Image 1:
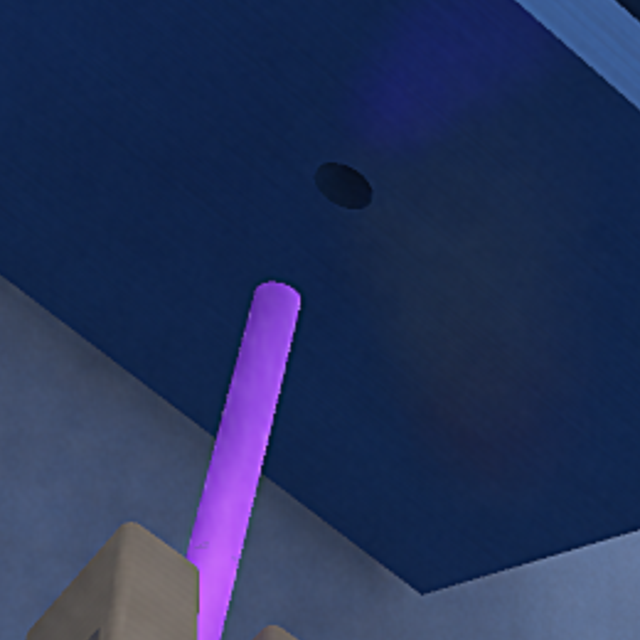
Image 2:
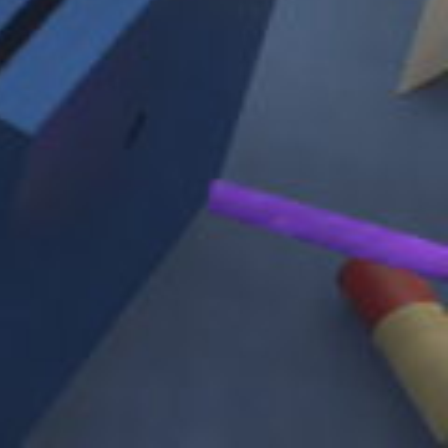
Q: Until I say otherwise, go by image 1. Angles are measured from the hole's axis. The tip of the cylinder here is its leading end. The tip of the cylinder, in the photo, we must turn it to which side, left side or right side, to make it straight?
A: right

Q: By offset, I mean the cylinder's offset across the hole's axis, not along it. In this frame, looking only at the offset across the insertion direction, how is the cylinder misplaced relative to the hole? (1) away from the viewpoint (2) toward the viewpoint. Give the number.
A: 1

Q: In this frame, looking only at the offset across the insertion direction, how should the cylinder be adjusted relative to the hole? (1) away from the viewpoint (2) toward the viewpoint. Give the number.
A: 2

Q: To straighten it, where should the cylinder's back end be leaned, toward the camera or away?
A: It should be leaned away from the camera.

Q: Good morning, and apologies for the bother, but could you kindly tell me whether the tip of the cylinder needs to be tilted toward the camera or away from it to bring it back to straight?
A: Toward
